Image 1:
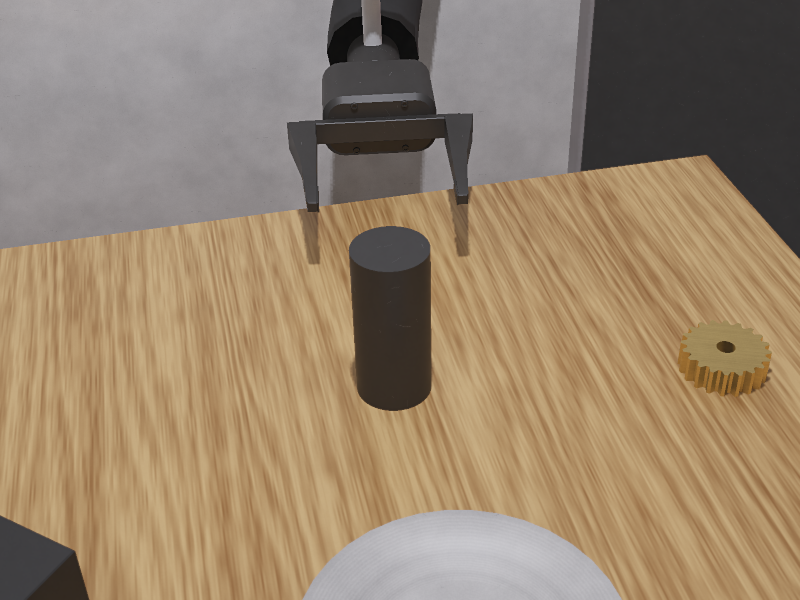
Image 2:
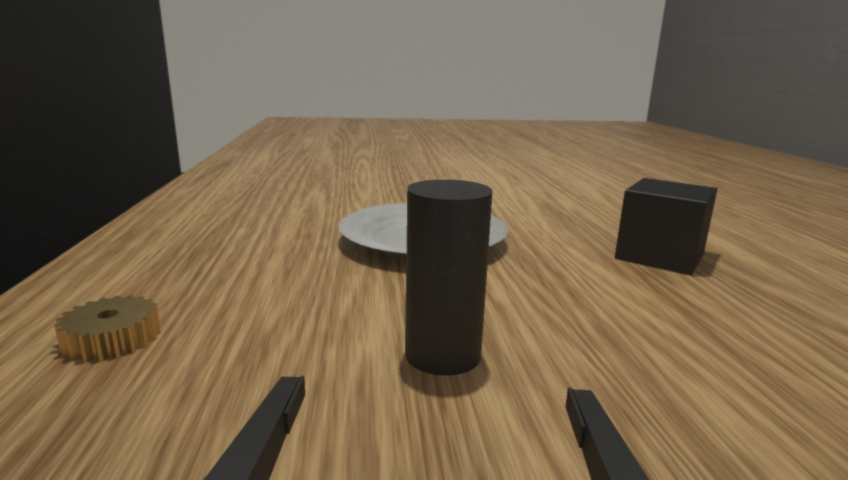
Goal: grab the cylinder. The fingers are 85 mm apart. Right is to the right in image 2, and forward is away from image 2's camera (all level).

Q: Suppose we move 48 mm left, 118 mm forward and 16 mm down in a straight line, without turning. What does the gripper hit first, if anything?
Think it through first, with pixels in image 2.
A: Path of the gripper's tip: (434, 390) to (342, 284)
Height above the table: 53 mm to 37 mm
After 98 mm, a finger hits the cylinder at (445, 310).
Answer: The cylinder
